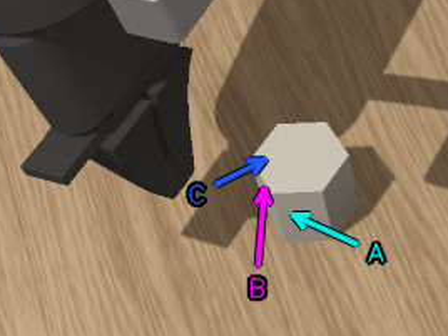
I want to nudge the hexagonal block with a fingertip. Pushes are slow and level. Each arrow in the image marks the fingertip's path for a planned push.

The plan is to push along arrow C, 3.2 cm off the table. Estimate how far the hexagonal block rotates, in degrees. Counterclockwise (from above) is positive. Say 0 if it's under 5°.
-8
